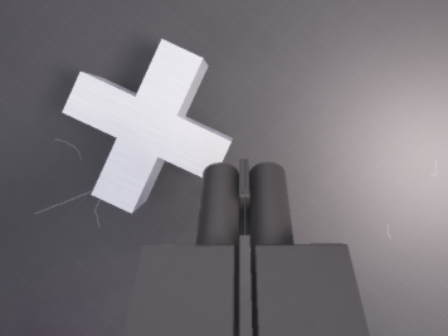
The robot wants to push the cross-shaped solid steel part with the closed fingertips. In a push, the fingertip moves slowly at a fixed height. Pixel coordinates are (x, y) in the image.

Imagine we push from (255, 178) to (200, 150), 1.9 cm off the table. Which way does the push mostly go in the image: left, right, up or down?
left

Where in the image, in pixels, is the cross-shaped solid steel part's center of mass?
(153, 126)

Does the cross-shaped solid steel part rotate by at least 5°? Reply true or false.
false
